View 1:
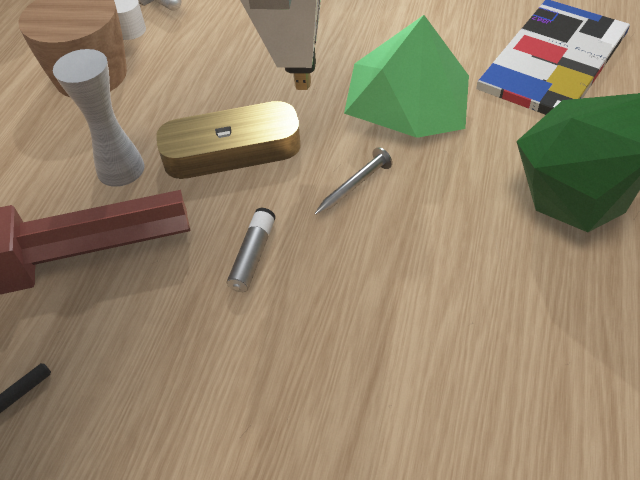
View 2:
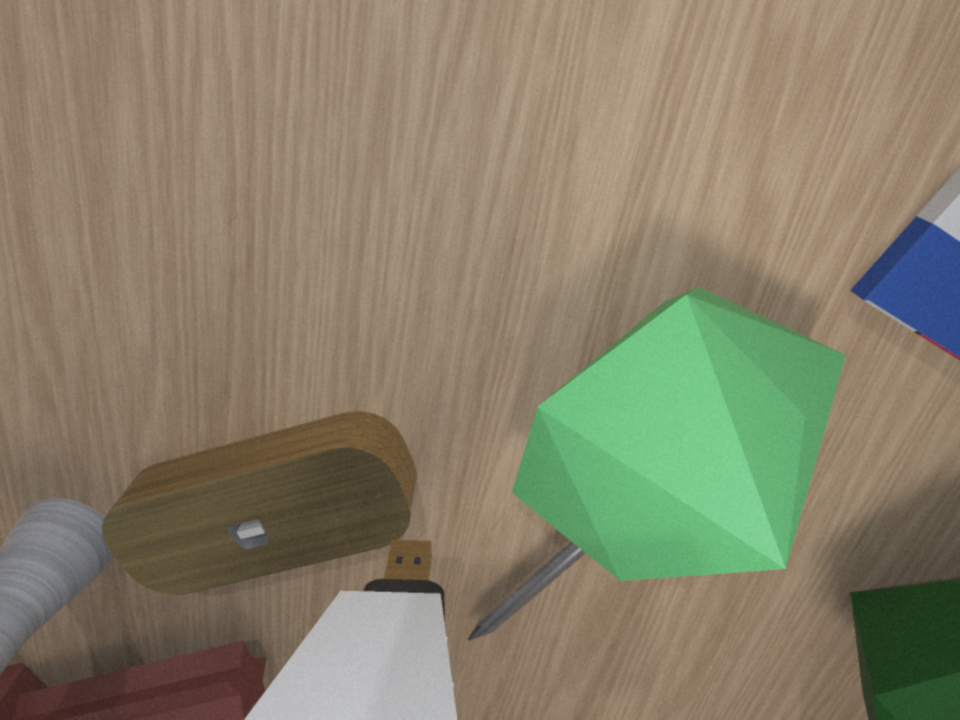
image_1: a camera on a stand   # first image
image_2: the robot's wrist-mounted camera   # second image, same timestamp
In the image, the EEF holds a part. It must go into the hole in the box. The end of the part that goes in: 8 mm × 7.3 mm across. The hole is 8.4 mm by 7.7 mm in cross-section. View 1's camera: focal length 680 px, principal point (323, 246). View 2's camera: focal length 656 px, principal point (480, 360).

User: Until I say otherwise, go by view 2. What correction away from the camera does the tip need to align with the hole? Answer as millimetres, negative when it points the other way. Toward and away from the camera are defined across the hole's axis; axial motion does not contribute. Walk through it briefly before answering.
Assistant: View 2: tip at (412, 552), hole at (249, 535)
View 1: tip at (302, 85), hole at (223, 132)
Let g be the gap along the axis, d the offset away from view 2's camera, and s the offset to the right in view 2
s ≈ 35.0 mm
In view 2 it looks -7.5 mm out along the axis: 0.72 g + 0.69 d - 0.1 s = -7.5
In view 1 it looks 15.6 mm out along the axis: 0.75 g - 0.53 d - 0.4 s = 15.6
Solving: g = 20.4 mm, d = -27.0 mm
Final answer: 27.0
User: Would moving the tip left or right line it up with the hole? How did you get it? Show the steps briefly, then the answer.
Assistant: Tip at (412, 552), hole at (249, 535)
Gap along the axis ≈ 20.3 mm
Pushed straight in, it lands at (421, 488)
Its miss has a component of 150.3 px right
Scale that way ≈ 4.29 px/mm
Offset = 150.3 / 4.29 = 35.0 mm
Final answer: Left
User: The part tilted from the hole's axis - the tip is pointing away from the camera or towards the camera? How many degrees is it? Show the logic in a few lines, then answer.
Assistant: Tip at (412, 552)
10 mm back along its center line: (406, 591)
If it were straight, that would be at (407, 590)
The difference has a component of 1.0 px away from the camera
At about 3.89 px/mm, that's 1.0 / 3.89 = 0.3 mm
Its rear end leans asin(0.3 / 10) = 2° that way, so its tip points towards the camera
Final answer: 2° towards
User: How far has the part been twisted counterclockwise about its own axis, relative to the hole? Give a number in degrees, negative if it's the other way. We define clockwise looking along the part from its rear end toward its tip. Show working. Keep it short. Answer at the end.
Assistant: Across its tip, its midline runs from (392, 551) to (432, 553)
Matched to the hole, that would run from (394, 556) to (430, 548)
So it's rolled about 18° clockwise
Final answer: -18
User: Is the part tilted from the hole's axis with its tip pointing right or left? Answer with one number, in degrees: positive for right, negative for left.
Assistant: 0
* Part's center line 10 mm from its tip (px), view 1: (301, 69)
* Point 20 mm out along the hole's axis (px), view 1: (217, 102)
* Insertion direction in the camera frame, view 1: [0.04, 0.62, 0.79]
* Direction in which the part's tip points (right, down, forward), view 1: [0.06, 0.60, 0.80]
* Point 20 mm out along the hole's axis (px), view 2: (219, 600)
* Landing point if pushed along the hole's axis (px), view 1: (305, 115)
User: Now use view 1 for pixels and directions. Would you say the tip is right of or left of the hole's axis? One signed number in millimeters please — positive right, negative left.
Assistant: 44.1
